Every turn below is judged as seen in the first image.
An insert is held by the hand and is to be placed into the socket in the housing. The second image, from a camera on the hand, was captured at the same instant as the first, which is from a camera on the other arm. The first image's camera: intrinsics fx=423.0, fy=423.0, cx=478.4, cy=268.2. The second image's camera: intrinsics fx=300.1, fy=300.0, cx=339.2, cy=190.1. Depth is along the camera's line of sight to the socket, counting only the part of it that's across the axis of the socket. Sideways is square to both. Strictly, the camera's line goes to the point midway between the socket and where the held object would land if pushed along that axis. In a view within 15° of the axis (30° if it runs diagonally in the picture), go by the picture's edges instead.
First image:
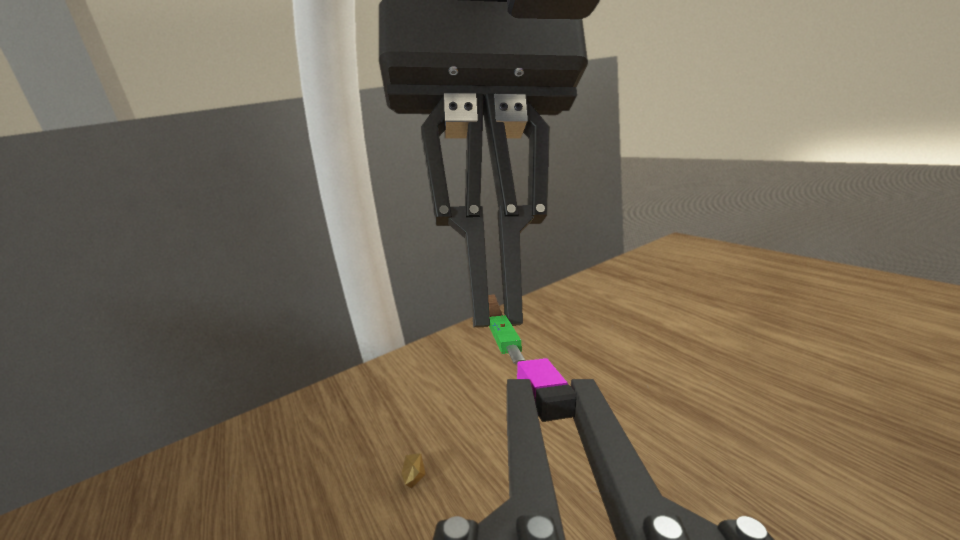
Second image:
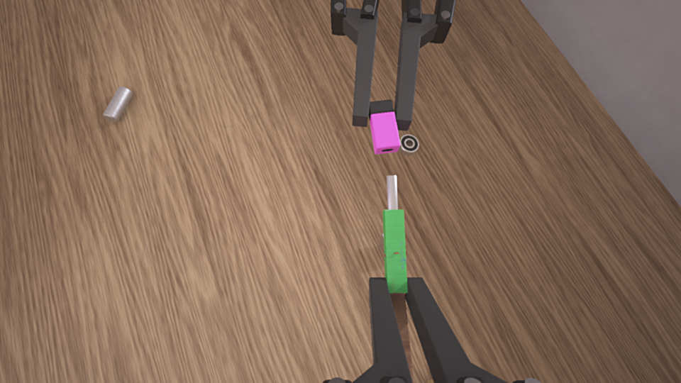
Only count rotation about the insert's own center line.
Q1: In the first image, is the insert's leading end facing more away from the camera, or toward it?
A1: toward
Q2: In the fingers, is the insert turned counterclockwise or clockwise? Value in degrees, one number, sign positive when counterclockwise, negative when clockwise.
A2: 4
